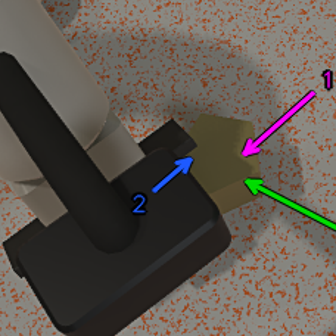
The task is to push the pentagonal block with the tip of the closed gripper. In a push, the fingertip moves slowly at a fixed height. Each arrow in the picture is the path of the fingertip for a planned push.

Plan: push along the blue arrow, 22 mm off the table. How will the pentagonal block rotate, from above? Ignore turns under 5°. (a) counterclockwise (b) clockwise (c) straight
b
